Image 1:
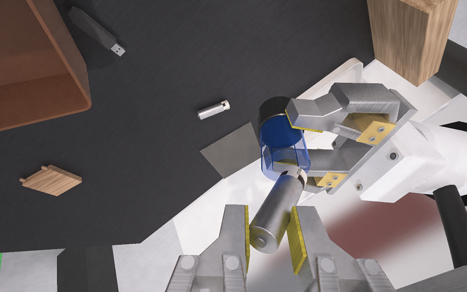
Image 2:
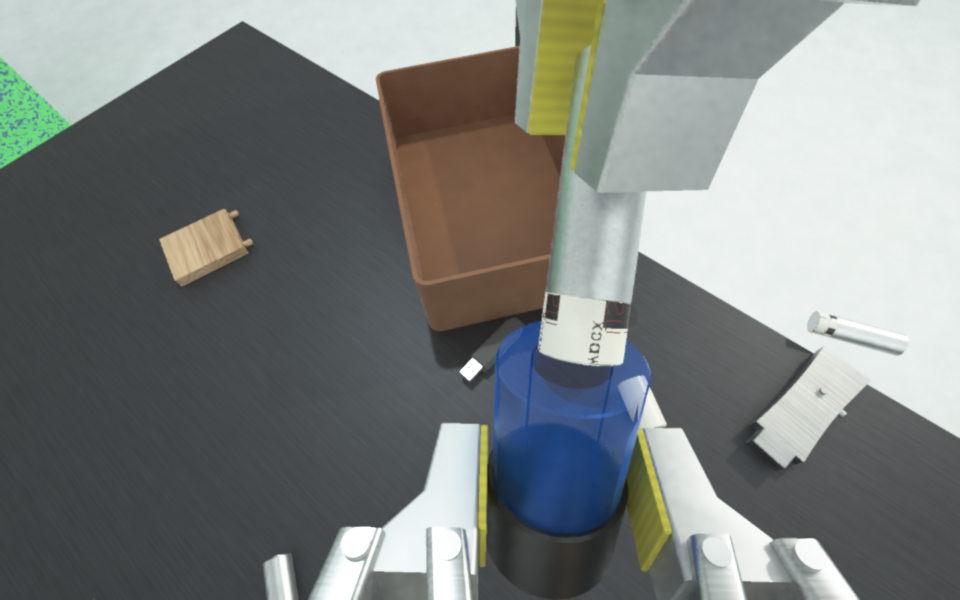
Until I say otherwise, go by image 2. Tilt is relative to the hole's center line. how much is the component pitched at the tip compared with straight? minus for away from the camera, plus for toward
+28°
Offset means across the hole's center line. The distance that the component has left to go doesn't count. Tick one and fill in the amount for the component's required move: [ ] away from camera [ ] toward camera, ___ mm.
Away from camera, 4.9 mm
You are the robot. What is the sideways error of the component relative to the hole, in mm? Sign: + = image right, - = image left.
+1.2 mm
